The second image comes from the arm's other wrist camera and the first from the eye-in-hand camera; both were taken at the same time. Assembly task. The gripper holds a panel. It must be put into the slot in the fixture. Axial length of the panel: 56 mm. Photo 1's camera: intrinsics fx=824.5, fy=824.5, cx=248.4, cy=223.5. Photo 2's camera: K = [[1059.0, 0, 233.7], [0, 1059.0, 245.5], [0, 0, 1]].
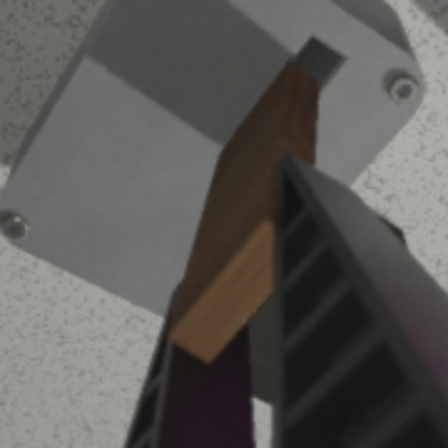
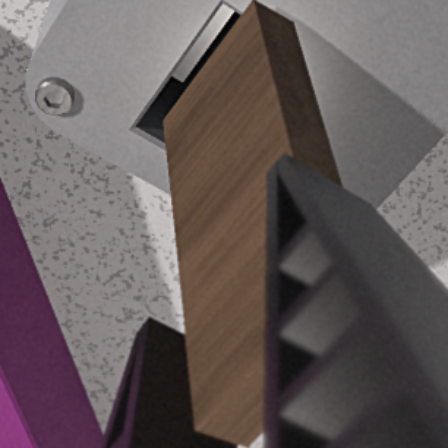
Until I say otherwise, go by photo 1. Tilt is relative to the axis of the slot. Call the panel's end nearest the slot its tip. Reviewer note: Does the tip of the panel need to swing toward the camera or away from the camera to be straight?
The tip needs to swing 6° toward the camera.
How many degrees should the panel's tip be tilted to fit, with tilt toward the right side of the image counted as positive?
-5°
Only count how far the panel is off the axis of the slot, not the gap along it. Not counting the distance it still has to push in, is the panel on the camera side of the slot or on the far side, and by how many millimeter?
On the far side, 2.6 mm.
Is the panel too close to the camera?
No.
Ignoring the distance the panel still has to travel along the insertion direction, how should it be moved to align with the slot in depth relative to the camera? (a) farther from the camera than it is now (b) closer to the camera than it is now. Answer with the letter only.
b
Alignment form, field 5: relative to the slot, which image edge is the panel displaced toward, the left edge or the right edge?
Left edge
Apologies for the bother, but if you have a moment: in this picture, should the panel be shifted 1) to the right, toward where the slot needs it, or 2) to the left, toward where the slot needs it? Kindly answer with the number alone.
1
